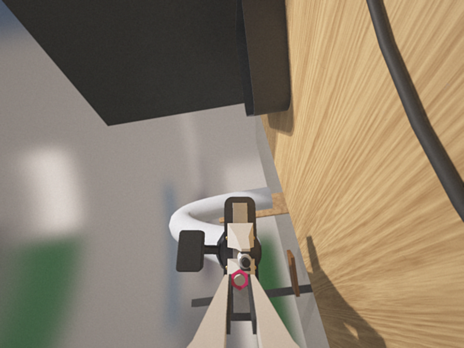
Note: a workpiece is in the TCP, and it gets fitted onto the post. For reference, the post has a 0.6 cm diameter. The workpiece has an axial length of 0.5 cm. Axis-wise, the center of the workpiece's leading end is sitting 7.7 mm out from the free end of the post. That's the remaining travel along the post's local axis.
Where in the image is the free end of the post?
(246, 263)
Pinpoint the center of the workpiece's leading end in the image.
(239, 280)
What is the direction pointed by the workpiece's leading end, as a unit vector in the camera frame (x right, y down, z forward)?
[0.02, 0.61, 0.79]
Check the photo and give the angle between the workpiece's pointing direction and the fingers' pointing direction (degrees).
39
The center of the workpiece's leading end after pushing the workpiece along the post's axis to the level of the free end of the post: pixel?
(239, 278)
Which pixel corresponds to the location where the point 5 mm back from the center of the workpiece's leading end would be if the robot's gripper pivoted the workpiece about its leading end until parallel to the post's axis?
(239, 282)
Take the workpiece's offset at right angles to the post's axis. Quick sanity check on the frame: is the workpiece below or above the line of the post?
Below
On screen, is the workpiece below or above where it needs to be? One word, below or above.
below
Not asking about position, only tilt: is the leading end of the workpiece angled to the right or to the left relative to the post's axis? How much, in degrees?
Can't tell exactly from this view: somewhere between 23° left and 8° right. I'd look again from closer, or from another side.
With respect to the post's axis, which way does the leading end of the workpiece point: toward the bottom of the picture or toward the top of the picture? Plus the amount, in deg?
Can't tell exactly from this view: probably between 13° down and 41° down. I'd look again from closer, or from another side.
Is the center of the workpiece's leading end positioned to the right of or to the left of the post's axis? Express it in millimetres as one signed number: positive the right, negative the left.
-4.9
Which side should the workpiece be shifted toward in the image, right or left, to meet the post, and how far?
Right, 4.9 mm
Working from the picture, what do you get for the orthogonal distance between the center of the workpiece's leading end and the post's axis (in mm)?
10.1
